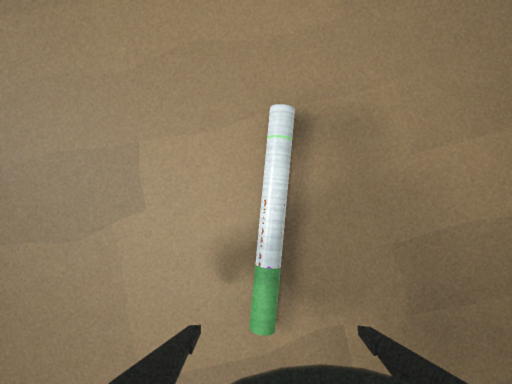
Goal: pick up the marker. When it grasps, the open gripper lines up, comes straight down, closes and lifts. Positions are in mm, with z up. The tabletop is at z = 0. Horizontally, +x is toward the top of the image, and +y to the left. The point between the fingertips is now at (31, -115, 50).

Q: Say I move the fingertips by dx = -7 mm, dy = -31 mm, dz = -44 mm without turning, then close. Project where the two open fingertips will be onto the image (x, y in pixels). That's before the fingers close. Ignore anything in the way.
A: (263, 308) and (381, 309)

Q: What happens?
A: A finger hits the marker on the way in.
